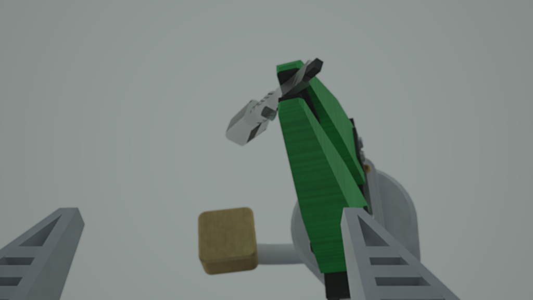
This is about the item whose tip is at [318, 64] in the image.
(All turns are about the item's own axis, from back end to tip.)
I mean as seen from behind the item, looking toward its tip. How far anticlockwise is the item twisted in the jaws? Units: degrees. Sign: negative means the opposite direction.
14.3
